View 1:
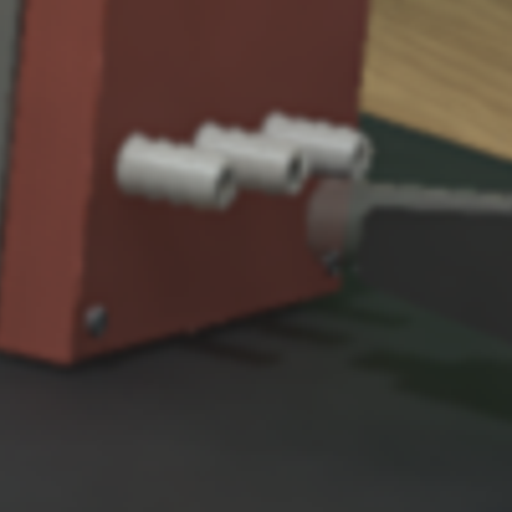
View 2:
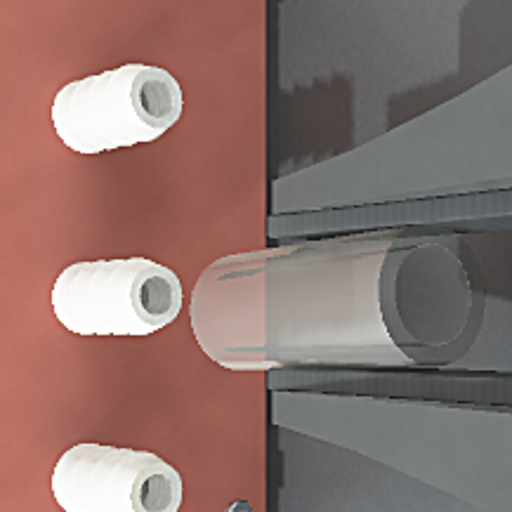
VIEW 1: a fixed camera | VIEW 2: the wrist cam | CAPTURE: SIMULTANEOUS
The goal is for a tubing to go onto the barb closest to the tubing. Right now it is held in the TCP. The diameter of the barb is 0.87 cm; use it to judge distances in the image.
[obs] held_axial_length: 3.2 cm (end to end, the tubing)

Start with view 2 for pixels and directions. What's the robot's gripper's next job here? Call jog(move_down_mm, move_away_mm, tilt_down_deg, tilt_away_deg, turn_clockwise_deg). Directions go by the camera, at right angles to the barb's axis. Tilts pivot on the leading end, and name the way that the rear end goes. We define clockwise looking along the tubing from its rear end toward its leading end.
jog(-2.0, -6.5, 3, 4, 0)
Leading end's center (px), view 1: [323, 221]
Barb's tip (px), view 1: [295, 170]
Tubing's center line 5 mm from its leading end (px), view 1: [353, 224]
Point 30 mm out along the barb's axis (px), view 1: [476, 204]
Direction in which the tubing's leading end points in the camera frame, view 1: [-0.93, -0.10, 0.37]
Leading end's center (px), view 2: [239, 312]
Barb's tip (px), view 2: [156, 295]
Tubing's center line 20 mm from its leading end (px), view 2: [350, 302]
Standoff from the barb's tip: 0.0064 m
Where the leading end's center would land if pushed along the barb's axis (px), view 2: [205, 312]
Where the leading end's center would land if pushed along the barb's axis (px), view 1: [285, 214]
